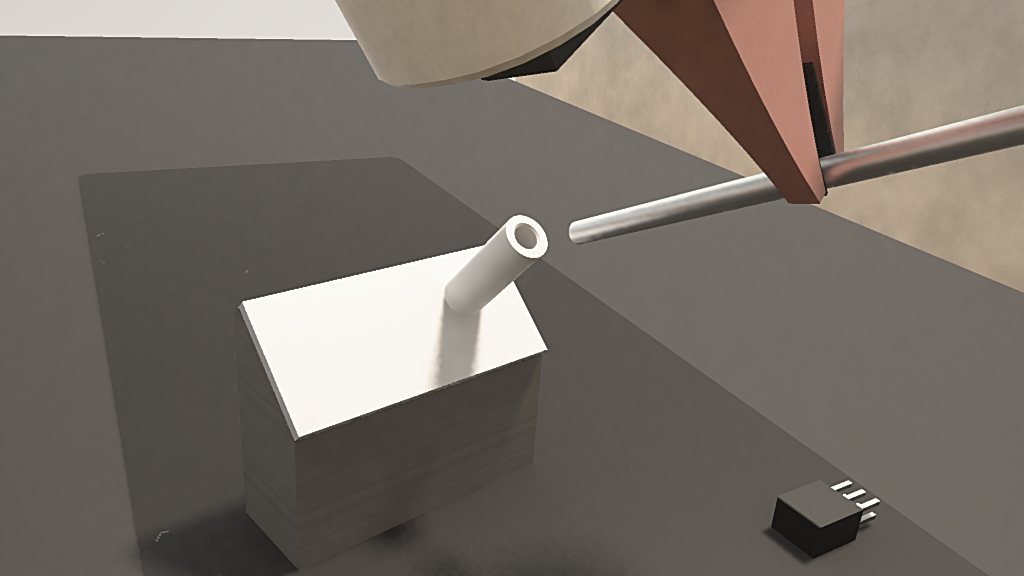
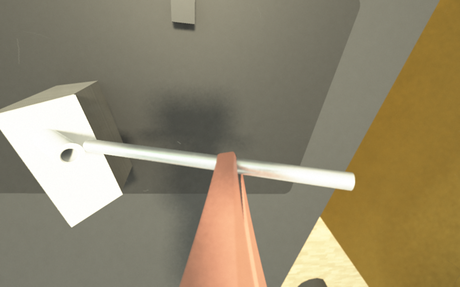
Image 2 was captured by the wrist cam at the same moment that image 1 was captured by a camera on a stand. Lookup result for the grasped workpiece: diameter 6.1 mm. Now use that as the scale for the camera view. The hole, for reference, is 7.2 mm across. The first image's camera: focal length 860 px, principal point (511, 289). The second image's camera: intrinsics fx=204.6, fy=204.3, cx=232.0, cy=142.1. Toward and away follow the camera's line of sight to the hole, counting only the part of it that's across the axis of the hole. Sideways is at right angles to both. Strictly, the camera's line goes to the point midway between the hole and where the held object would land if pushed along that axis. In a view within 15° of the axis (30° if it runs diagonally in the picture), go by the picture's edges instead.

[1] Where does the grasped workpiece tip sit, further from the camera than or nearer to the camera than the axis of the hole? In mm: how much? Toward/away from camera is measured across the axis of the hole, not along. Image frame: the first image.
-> 3.0 mm further

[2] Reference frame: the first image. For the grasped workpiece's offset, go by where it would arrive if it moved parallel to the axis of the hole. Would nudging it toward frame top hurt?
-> No

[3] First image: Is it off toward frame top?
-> No

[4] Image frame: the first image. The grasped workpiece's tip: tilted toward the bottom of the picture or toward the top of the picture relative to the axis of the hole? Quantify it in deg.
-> 18° up

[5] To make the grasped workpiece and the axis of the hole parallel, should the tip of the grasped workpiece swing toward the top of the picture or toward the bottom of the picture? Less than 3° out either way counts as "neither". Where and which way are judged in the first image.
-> Down
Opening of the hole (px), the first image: (527, 236)
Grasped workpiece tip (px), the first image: (577, 233)
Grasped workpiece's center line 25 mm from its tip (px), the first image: (646, 216)
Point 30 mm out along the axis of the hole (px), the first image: (591, 175)
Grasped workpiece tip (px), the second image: (89, 145)
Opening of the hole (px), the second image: (70, 155)
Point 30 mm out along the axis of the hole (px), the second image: (96, 174)
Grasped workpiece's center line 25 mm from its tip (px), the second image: (132, 151)
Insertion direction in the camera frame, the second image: [-0.80, -0.23, 0.55]
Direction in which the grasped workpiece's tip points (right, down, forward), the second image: [-0.96, -0.10, 0.26]
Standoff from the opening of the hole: 11.6 mm
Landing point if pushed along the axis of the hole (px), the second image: (79, 139)
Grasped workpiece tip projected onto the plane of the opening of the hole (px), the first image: (553, 254)

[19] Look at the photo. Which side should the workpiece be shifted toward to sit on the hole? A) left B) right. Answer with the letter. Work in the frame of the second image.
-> A
